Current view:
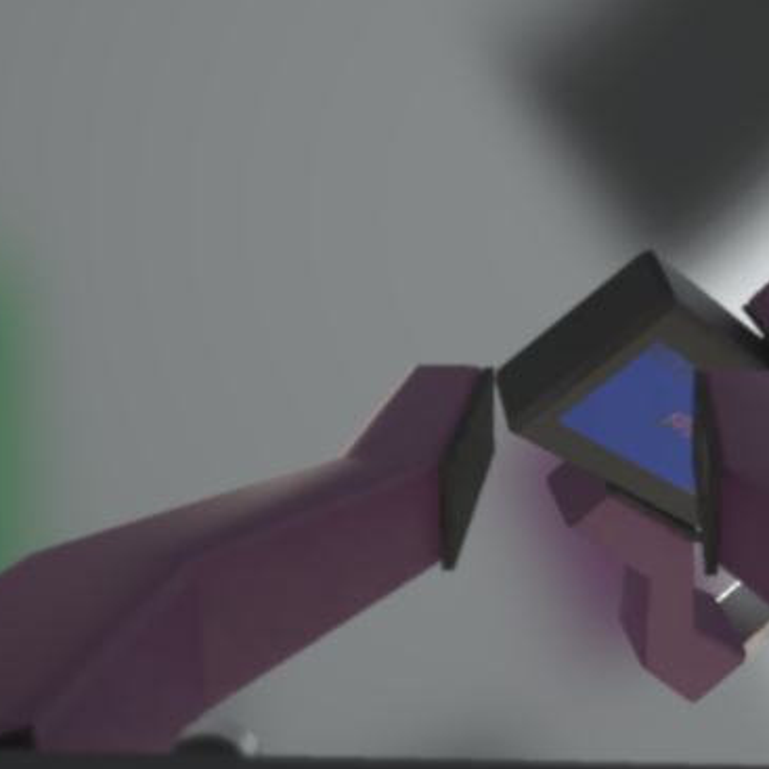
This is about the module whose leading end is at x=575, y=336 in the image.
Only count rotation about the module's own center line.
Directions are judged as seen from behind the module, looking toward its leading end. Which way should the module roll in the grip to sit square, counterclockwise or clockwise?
Clockwise
